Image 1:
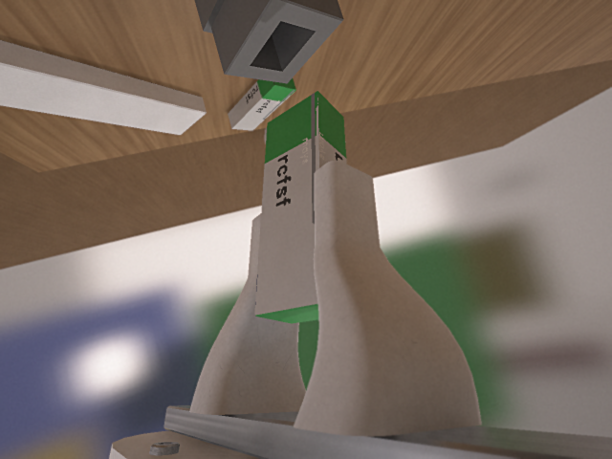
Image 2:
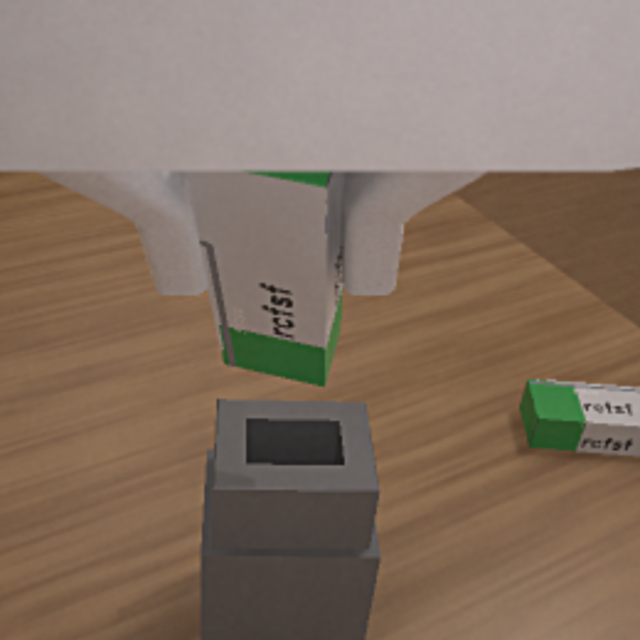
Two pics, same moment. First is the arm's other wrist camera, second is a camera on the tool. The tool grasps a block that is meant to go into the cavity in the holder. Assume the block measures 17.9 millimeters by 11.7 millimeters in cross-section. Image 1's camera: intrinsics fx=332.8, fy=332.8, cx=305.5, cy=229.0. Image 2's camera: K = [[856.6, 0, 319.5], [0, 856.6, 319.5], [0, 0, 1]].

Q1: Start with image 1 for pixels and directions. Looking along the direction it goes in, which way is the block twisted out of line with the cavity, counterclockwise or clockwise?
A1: It's twisted 17° clockwise out of line.
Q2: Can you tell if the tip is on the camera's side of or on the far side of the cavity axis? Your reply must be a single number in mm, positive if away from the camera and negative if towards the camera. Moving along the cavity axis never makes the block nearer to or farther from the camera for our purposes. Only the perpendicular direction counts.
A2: -4.7
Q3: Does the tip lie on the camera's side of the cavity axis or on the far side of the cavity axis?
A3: camera's side
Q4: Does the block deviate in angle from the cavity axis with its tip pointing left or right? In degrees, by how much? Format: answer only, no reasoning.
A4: right, 13°
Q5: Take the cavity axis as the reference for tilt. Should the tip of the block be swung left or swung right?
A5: It should be swung left.
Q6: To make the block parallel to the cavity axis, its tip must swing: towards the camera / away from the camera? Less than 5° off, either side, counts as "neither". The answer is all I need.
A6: towards
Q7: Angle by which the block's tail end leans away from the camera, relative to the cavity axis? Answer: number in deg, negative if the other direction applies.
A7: -21
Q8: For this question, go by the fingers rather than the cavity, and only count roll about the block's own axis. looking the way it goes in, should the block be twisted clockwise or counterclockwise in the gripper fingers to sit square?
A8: counterclockwise
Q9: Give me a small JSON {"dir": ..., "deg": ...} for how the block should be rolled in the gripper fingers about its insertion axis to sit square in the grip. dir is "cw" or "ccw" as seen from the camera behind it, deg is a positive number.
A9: {"dir": "ccw", "deg": 14}
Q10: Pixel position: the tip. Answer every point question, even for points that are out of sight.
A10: [305, 119]
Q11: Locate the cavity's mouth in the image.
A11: [281, 49]
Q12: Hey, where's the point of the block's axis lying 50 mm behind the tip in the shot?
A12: [304, 297]
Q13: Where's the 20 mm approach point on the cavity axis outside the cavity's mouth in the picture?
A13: [300, 109]
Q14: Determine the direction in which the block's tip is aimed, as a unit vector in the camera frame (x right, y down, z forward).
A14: [0.00, -0.90, 0.43]
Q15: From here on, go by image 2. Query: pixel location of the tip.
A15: [283, 347]
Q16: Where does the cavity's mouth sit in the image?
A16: [294, 441]
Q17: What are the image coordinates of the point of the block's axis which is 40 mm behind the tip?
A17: [272, 205]
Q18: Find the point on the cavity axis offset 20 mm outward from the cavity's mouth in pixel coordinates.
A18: [301, 361]
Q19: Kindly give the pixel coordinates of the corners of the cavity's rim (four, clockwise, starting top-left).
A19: [246, 418], [339, 420], [345, 465], [246, 464]
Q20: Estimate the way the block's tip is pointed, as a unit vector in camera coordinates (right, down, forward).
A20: [0.00, 0.50, 0.87]
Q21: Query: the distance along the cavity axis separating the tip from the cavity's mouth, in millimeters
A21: 25.4 mm
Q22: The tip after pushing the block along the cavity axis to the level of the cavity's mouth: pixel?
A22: [275, 451]
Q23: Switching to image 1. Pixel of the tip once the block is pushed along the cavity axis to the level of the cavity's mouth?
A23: [280, 38]
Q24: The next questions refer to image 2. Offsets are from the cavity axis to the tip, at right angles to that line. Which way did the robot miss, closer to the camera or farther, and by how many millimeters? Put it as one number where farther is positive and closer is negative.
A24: -3.2 mm
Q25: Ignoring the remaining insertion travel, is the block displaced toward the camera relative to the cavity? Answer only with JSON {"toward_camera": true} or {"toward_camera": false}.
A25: {"toward_camera": true}
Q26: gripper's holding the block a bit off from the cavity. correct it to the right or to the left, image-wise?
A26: to the right
